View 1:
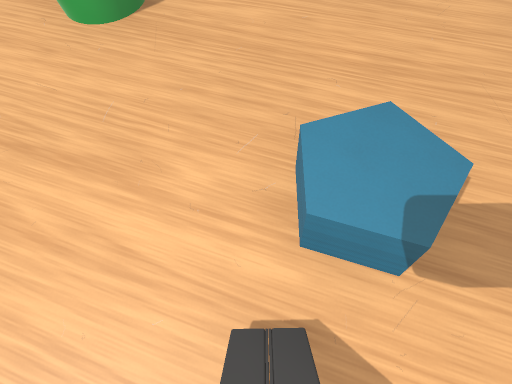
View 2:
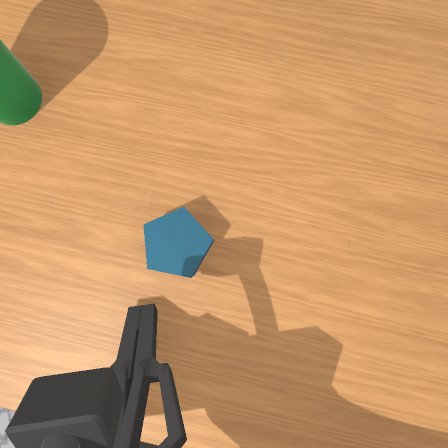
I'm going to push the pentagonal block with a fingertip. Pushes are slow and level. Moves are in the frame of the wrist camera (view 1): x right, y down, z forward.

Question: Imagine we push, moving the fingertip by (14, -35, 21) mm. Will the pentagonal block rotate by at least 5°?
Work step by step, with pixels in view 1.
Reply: The push goes from (268, 345) to (304, 218).
In view 1, it goes mostly up.
The center of mass is at (368, 186). Projected to the push's height, it's at (363, 196).
The push's line passes left of the center of mass.
Pushing up, left of the center of mass, turns it clockwise.
Answer: Yes.

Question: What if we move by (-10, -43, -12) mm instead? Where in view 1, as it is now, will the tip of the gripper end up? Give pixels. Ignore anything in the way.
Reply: (230, 199)
